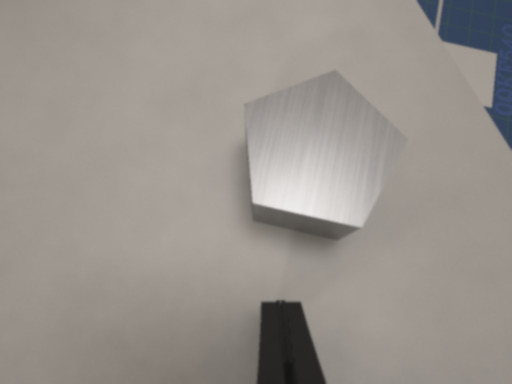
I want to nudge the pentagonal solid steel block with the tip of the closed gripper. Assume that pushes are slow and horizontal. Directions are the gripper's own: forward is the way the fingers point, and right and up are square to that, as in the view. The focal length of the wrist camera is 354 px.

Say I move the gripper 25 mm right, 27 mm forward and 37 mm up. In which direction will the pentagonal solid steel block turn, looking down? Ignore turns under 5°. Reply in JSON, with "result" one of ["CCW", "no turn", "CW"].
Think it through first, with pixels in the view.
The push goes from (279, 320) to (344, 193).
In the view, it goes mostly up.
The center of mass is at (312, 162).
The push's line passes right of the center of mass.
Pushing up, right of the center of mass, turns it counterclockwise.
Answer: {"result": "CCW"}
